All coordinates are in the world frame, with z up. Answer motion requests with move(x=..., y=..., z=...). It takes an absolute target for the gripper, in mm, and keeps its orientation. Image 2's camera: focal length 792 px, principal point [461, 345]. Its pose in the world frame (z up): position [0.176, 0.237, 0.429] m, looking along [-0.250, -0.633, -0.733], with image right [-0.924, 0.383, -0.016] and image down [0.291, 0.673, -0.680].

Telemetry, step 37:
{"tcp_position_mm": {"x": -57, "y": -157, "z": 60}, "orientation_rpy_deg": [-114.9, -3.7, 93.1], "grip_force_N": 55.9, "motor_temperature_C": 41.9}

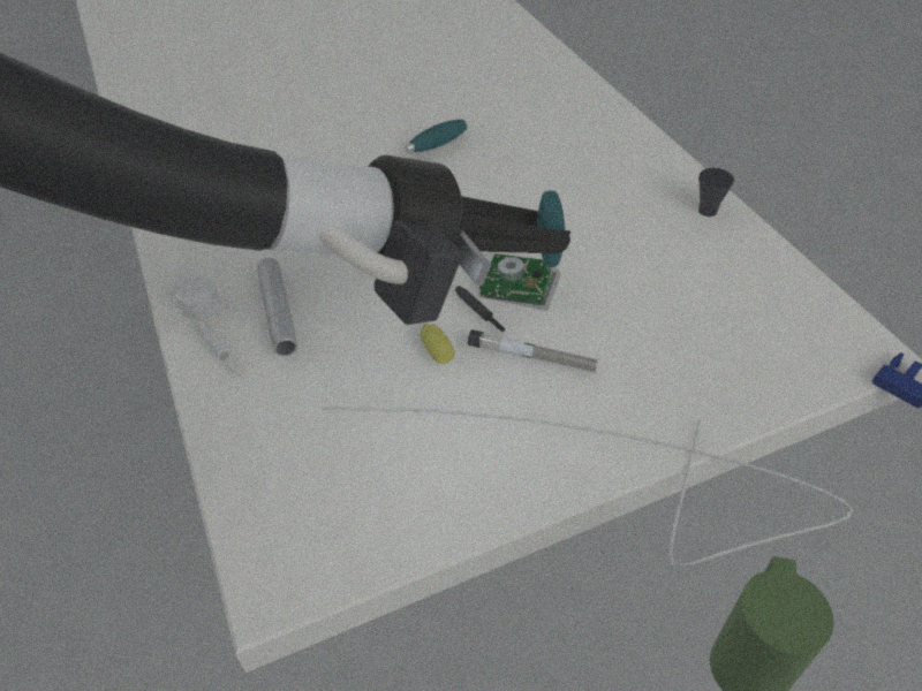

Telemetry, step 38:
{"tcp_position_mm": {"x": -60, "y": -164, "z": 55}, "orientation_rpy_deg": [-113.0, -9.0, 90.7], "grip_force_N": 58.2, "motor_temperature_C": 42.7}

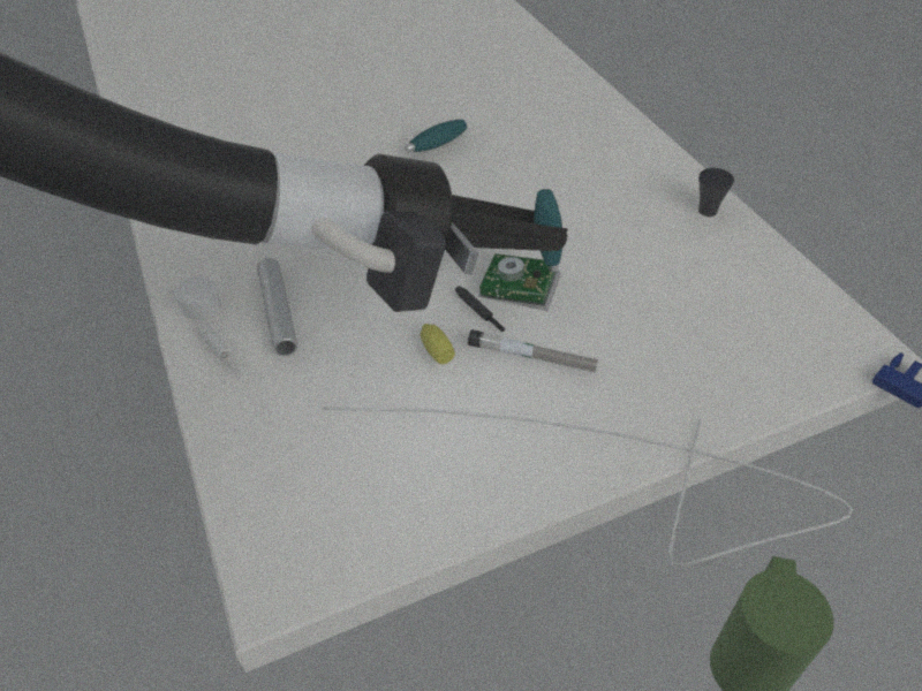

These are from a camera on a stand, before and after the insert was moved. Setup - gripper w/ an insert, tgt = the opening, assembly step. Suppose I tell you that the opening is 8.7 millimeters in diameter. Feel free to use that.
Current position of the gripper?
{"x": -60, "y": -164, "z": 55}

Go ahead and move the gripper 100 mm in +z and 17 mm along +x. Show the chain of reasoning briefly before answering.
Now at {"x": -60, "y": -164, "z": 55}
Move by {"x": 17, "y": 0, "z": 100}
x: -60 + 17 = -43
y: -164 + 0 = -164
z: 55 + 100 = 155
Answer: move(x=-43, y=-164, z=155)

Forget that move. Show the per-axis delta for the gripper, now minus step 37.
{"x": -3, "y": -7, "z": -5}
